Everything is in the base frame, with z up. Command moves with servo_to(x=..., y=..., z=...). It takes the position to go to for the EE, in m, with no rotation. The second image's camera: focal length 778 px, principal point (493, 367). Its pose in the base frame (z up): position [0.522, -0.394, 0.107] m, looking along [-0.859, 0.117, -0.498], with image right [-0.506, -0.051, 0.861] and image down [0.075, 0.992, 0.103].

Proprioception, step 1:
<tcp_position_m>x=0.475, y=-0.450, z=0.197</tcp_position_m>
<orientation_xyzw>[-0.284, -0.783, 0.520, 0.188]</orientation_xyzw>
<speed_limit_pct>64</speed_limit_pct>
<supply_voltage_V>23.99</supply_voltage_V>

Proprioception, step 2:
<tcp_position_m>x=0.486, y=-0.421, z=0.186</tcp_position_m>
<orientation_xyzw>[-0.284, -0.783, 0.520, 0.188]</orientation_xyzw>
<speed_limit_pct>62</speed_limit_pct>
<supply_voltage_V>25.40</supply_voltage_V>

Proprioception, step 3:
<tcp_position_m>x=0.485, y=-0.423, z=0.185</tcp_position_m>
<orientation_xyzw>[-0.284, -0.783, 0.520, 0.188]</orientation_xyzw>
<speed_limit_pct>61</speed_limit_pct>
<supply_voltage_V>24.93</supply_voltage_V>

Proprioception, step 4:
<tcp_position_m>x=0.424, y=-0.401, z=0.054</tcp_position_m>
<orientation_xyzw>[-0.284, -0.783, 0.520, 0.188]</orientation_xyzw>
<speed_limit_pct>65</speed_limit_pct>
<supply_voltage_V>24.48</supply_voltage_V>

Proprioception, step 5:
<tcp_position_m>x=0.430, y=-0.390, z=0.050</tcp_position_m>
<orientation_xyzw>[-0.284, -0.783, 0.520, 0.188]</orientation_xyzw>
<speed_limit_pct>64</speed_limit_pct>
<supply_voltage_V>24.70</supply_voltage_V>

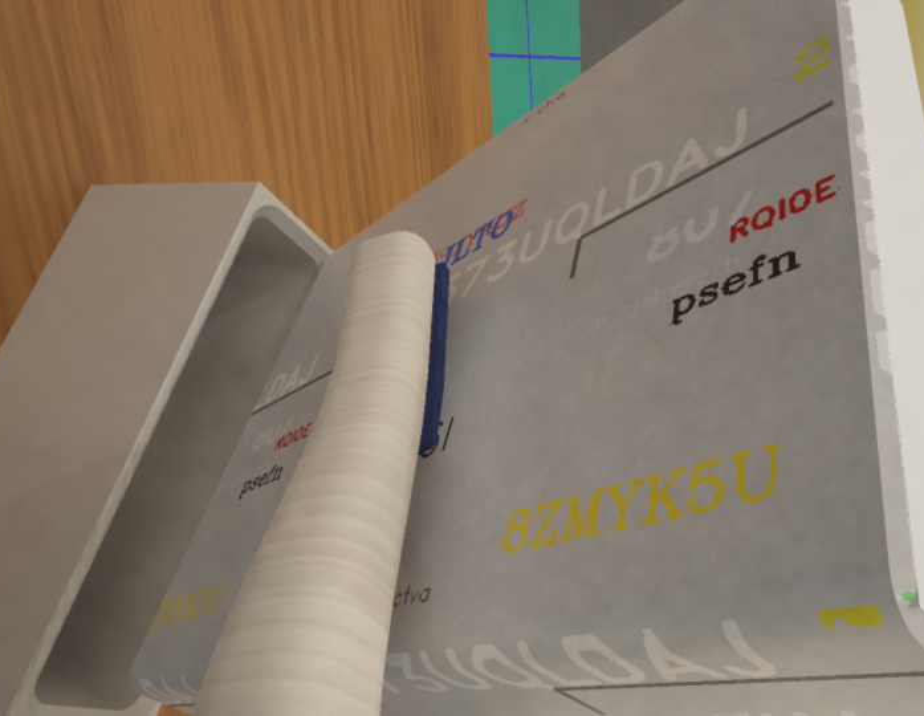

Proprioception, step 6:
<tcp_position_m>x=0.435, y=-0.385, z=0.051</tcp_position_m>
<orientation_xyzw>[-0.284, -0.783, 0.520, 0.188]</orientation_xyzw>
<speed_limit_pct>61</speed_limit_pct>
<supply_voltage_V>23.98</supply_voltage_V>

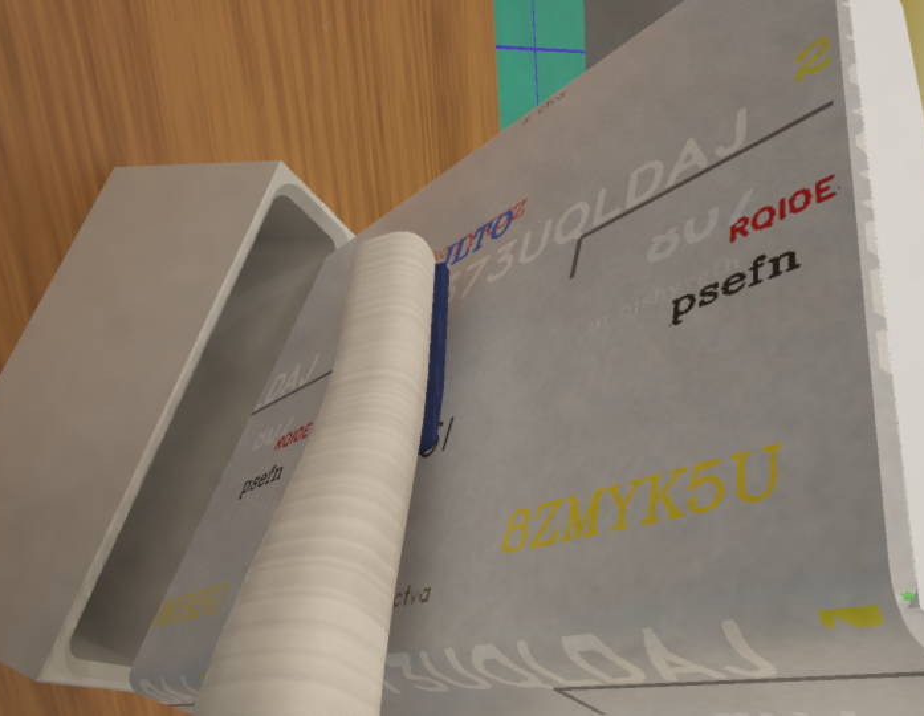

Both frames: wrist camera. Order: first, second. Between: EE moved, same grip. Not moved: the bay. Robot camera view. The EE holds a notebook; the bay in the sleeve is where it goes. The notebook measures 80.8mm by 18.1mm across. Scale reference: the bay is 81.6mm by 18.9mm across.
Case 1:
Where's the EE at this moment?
x=0.435, y=-0.385, z=0.051

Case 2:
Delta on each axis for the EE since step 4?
x=0.011, y=0.016, z=-0.003

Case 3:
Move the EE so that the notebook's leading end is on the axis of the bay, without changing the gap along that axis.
servo_to(x=0.437, y=-0.389, z=0.051)
